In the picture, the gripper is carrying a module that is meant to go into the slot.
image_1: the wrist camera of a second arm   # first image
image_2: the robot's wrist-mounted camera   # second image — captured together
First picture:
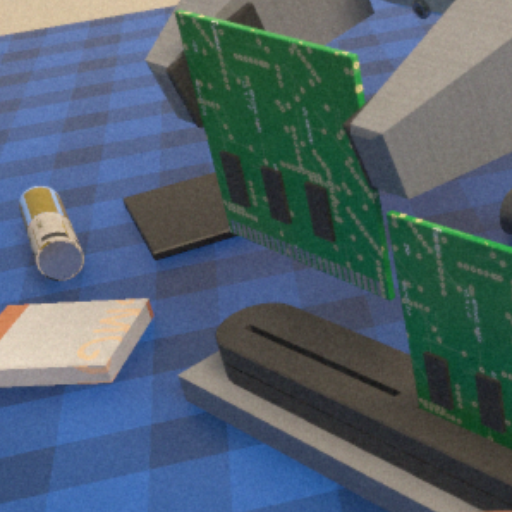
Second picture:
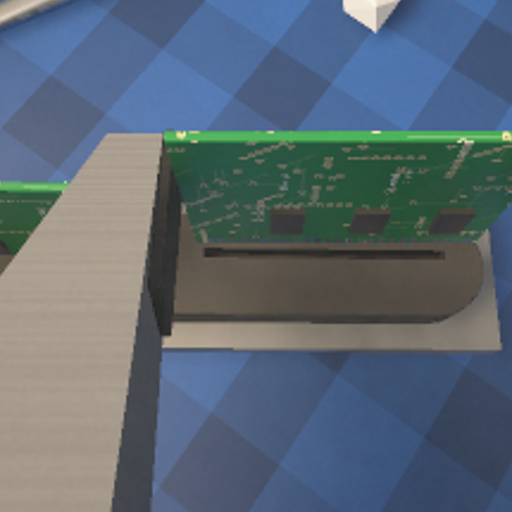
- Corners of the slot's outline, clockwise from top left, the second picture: x=204, y=248, x=443, y=250, x=444, y=260, x=204, y=257
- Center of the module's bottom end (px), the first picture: x=308, y=263
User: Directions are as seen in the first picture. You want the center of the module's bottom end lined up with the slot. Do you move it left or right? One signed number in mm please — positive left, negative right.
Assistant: 2.6
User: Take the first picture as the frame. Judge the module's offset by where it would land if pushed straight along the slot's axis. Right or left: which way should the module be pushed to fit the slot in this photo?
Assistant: It should be pushed to the left.
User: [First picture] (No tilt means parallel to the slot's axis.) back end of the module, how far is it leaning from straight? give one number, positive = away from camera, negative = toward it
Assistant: -2.7°
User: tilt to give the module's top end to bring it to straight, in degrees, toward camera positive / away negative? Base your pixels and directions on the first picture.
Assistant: -2.7°
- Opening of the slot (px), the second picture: x=324, y=254
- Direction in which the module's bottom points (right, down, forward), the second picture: [0.00, 0.40, 0.92]
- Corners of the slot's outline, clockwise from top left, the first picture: x=244, y=328, x=250, y=324, x=400, y=391, x=394, y=396
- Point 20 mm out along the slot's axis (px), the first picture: x=300, y=283
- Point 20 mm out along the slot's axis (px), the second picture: x=336, y=230
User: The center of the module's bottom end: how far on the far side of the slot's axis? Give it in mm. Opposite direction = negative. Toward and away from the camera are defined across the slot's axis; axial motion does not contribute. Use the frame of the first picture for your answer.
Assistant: 1.0
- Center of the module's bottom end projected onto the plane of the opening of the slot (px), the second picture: x=322, y=266
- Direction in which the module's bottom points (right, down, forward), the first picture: [0.08, 0.79, 0.61]
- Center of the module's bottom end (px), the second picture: x=335, y=239
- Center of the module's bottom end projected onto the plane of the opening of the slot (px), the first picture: x=328, y=353
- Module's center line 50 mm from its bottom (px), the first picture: x=261, y=39
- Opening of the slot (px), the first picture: x=317, y=358
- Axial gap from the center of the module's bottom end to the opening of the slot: 23.9 mm
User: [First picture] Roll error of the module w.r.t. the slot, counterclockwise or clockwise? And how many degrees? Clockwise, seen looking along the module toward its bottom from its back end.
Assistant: Counterclockwise, 0.1°
